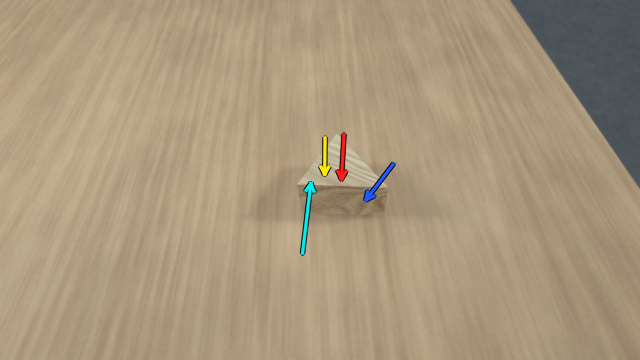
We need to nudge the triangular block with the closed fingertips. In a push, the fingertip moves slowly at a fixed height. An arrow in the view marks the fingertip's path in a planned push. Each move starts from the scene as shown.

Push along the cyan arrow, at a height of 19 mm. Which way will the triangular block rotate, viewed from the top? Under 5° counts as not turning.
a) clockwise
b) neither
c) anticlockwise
a

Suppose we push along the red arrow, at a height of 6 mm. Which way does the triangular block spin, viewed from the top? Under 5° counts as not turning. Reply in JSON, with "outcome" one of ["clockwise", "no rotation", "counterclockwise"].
{"outcome": "counterclockwise"}
